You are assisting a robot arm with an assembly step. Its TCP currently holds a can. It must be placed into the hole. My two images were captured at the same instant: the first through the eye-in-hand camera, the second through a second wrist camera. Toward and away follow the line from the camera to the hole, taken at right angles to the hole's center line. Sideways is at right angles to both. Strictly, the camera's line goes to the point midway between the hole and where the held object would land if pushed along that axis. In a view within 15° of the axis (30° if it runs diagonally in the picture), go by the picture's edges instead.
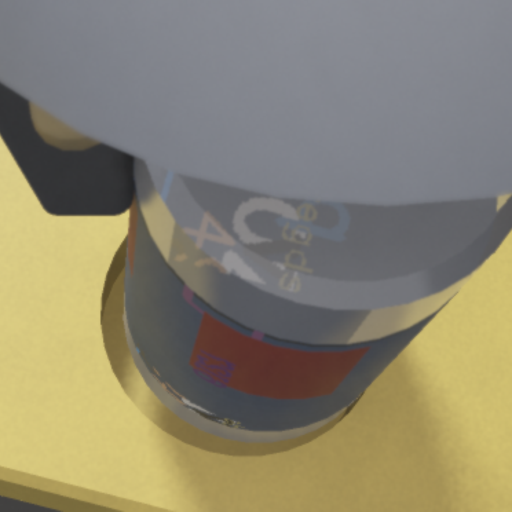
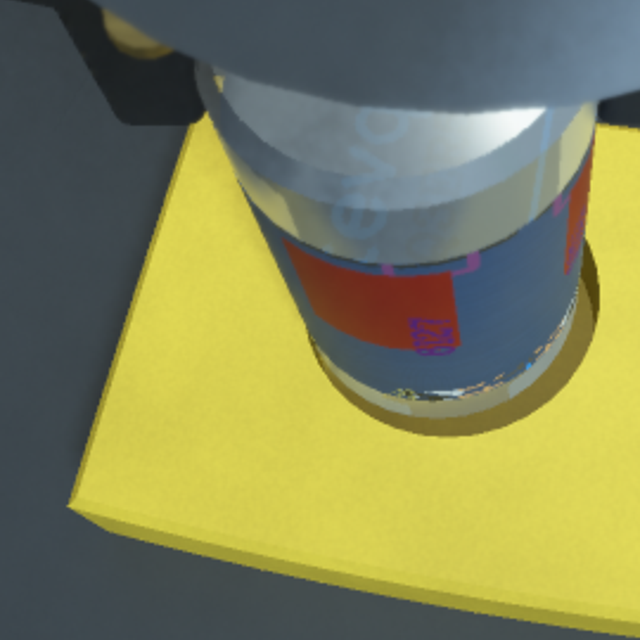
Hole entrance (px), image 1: (244, 311)
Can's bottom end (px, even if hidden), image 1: (254, 313)
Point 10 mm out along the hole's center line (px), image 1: (252, 291)
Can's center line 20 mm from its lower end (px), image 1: (273, 270)
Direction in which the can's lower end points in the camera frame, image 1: [-0.14, 0.39, 0.91]
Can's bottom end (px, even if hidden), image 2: (440, 291)
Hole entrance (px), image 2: (450, 293)
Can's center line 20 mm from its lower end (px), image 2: (431, 232)
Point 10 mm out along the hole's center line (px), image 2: (446, 265)
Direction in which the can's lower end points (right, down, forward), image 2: [0.14, 0.53, 0.84]
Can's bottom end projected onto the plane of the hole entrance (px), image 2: (440, 292)
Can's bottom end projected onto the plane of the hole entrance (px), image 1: (253, 314)
